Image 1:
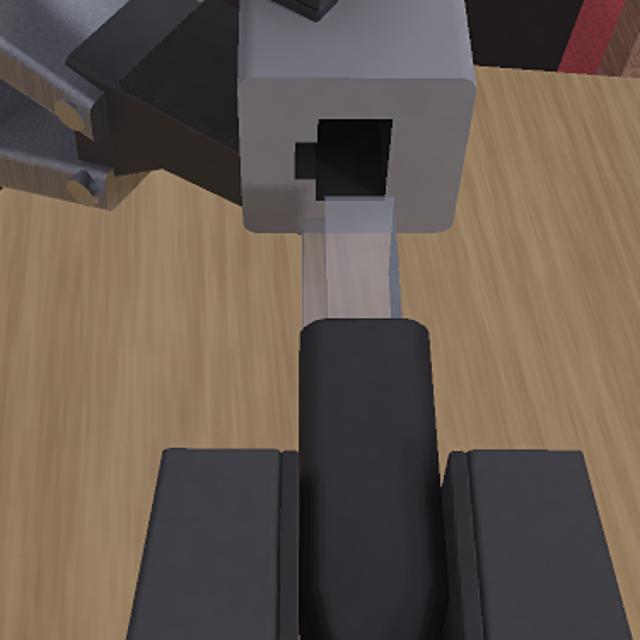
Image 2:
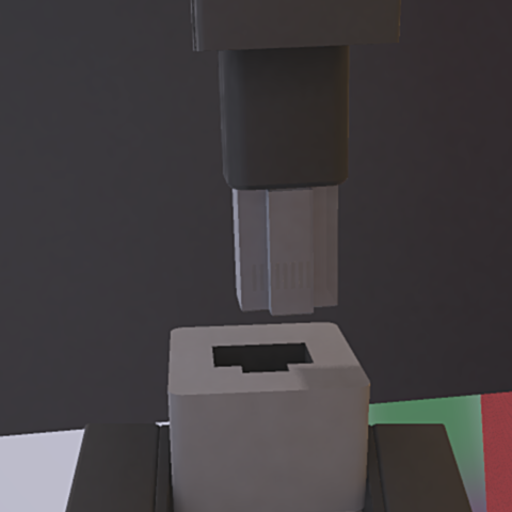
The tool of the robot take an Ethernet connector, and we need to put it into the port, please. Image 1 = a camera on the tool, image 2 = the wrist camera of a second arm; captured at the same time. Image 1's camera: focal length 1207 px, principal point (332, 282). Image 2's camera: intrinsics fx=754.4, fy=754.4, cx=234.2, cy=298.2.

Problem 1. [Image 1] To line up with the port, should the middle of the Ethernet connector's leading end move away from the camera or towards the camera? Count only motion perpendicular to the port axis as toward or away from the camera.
towards
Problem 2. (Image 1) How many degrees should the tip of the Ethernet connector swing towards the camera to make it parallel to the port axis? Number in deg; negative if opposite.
1.4
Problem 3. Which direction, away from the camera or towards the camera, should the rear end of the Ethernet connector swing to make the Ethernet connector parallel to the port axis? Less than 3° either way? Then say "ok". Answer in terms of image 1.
ok
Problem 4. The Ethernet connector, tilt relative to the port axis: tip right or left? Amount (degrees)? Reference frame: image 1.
right, 0.8°
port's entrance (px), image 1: (352, 161)
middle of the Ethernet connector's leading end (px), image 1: (358, 233)
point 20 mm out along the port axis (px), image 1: (361, 325)
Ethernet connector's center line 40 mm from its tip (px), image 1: (371, 621)
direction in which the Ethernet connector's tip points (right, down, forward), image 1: [-0.01, -0.79, 0.61]
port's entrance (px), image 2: (261, 354)
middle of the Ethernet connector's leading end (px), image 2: (285, 301)
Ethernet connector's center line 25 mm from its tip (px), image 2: (281, 92)
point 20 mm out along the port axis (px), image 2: (260, 196)
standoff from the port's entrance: 6.8 mm
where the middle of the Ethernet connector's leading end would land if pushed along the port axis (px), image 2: (285, 352)
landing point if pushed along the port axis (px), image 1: (355, 181)
